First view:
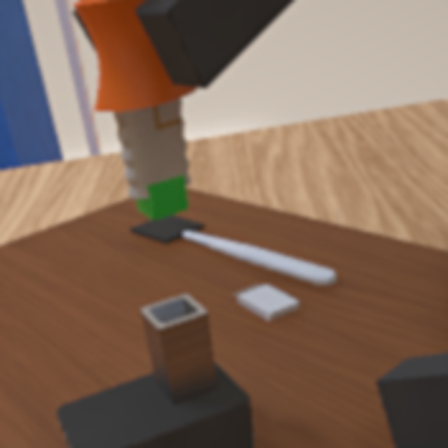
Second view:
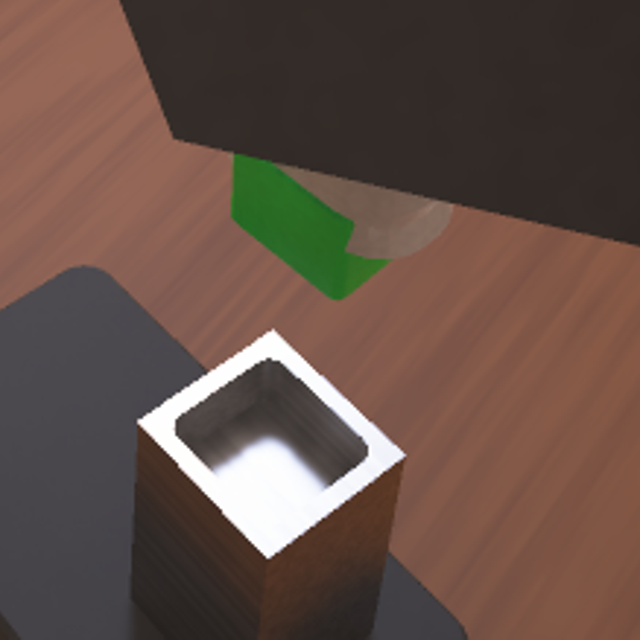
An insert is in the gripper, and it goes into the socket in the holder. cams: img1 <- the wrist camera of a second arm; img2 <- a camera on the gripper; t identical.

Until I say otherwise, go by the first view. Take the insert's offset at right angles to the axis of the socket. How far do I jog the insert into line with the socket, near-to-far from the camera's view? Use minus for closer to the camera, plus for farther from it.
-2 mm
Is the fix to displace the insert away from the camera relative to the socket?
No
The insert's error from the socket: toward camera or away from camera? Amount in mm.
Away from camera, 2 mm.
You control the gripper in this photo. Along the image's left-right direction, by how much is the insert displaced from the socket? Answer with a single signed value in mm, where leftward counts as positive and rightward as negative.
-2 mm
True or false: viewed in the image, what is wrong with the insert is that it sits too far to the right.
True
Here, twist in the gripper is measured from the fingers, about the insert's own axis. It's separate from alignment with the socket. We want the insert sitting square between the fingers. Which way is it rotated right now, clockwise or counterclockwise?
Right now it's rotated clockwise, by 7°.
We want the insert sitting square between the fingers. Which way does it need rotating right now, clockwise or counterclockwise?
It needs rotating counterclockwise, by 7°.
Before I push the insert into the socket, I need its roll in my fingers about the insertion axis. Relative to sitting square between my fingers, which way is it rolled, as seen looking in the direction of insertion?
Clockwise
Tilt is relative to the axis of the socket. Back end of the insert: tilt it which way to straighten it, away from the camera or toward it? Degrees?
Away from the camera, 2°
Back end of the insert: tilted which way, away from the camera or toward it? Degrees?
Toward the camera, 2°
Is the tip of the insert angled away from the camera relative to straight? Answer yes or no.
yes
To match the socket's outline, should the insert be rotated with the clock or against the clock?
with
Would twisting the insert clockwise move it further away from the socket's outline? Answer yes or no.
No
